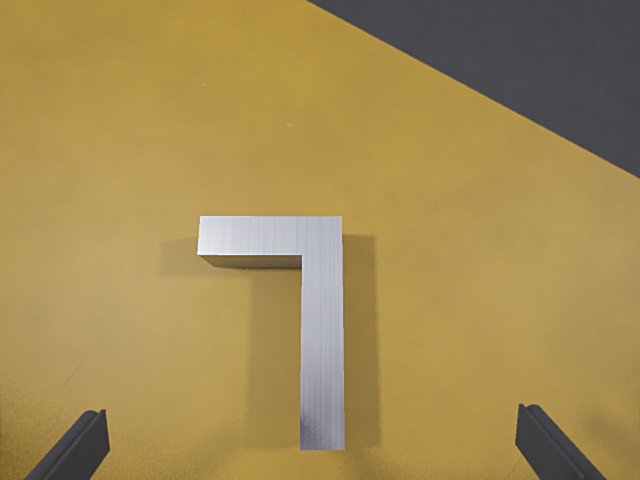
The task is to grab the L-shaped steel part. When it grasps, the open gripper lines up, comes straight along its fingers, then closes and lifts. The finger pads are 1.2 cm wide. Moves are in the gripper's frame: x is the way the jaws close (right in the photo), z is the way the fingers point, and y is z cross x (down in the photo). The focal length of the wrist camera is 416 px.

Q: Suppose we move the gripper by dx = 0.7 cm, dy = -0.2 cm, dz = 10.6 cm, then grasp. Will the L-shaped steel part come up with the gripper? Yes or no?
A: Yes

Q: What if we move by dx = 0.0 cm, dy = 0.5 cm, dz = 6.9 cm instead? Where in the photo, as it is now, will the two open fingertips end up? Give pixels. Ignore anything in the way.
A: (187, 336) and (438, 333)
